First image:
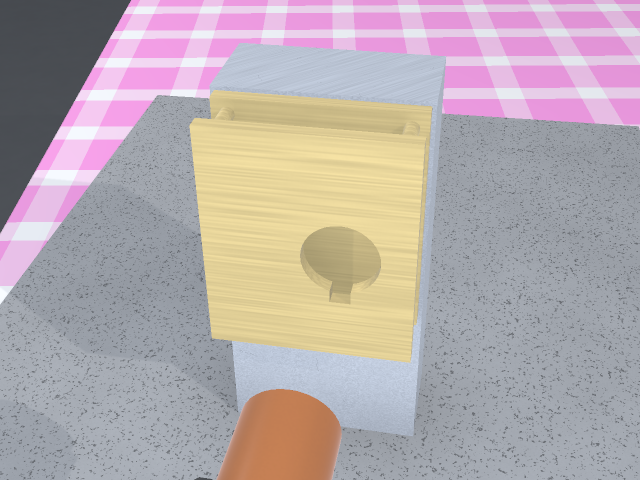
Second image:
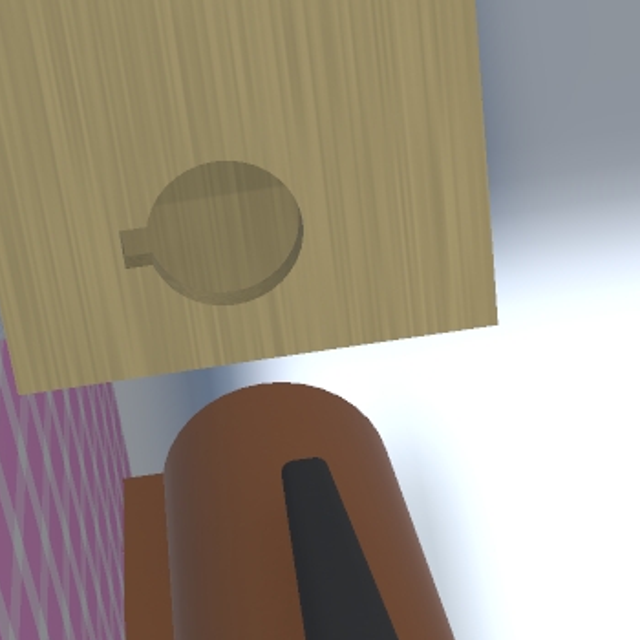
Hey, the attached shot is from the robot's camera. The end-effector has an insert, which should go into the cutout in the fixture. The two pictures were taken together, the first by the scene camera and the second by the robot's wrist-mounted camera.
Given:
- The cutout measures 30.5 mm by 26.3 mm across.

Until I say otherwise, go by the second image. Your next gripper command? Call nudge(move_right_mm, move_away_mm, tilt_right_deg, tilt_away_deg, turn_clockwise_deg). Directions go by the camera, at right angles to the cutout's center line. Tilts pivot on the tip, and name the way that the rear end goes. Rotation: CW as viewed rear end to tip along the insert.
nudge(0.0, 0.0, 0, 0, 0)
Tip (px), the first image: (290, 427)
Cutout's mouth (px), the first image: (340, 260)
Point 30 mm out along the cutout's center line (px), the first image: (322, 320)
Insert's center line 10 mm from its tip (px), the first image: (281, 457)
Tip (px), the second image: (276, 482)
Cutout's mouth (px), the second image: (224, 234)
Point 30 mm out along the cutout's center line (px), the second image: (241, 315)
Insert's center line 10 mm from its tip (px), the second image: (287, 535)
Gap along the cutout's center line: 7.26 cm
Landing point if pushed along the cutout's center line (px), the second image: (224, 234)
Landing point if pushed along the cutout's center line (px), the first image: (340, 260)
